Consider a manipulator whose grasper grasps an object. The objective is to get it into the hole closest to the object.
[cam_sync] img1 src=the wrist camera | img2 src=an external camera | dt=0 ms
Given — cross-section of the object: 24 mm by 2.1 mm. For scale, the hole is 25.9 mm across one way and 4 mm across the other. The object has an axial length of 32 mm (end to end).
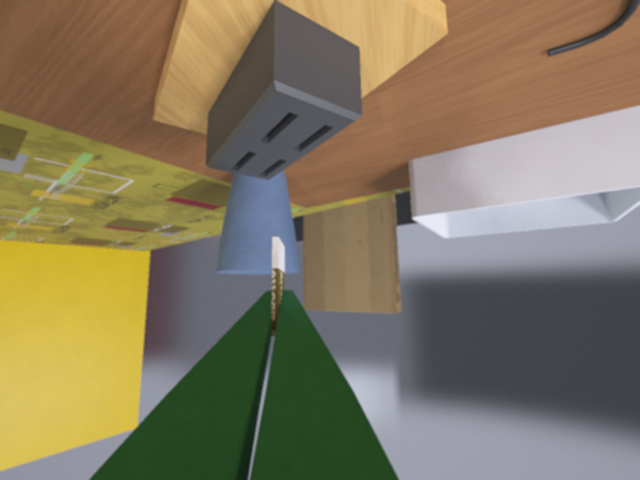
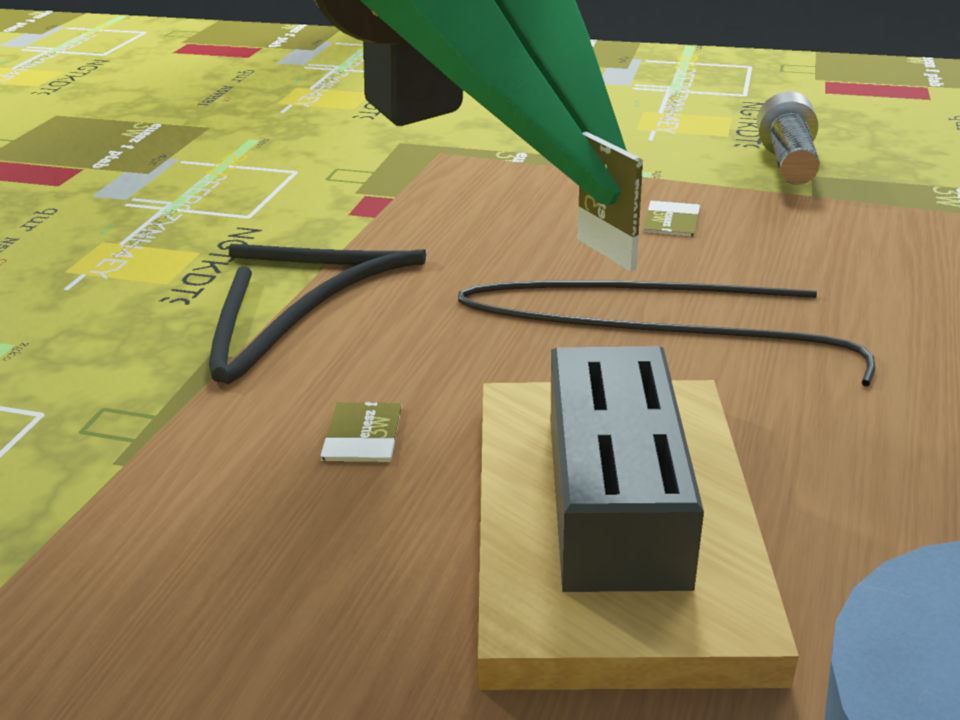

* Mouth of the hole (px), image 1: [277, 129]
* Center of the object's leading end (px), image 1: [279, 242]
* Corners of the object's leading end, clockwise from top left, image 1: [272, 236], [278, 236], [284, 246], [279, 246]
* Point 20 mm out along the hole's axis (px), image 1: [277, 178]
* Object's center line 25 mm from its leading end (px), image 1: [278, 311]
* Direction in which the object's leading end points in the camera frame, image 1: [-0.02, -0.99, 0.16]
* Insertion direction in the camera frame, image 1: [-0.01, -0.99, 0.16]
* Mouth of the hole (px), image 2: [597, 385]
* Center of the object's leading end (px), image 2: [606, 254]
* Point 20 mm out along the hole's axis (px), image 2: [599, 329]
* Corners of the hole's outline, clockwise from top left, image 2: [587, 361], [600, 361], [607, 410], [594, 410]
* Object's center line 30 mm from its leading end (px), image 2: [610, 153]
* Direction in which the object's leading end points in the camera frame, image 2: [0.03, 0.84, 0.55]
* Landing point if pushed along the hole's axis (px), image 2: [600, 385]
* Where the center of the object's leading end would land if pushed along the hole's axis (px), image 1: [279, 129]
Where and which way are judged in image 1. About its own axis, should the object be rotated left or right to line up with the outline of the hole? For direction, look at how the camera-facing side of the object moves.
Right
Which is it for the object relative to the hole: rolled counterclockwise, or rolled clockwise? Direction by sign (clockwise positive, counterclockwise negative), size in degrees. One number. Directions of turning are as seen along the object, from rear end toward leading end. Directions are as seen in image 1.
-33
